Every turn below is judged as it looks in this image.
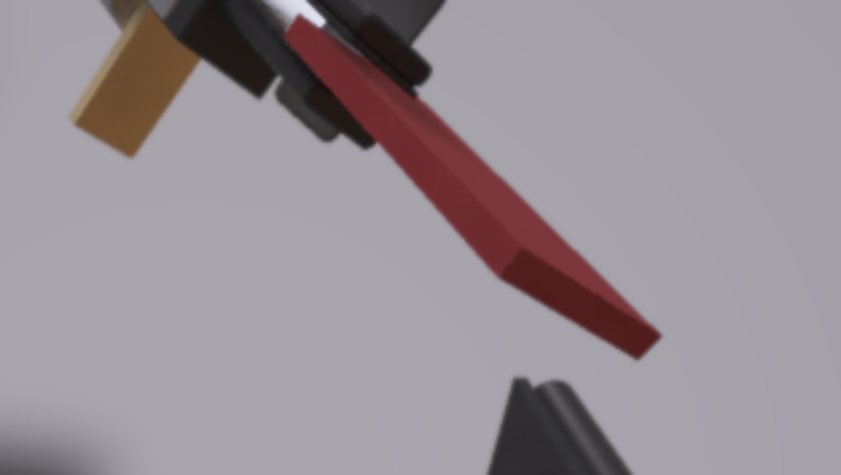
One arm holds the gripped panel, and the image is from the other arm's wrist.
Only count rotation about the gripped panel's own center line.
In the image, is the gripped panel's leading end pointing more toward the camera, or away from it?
Toward
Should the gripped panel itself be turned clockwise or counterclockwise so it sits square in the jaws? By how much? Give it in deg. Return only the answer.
Clockwise, 4 degrees
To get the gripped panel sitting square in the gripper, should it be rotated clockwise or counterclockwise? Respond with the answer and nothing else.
Clockwise
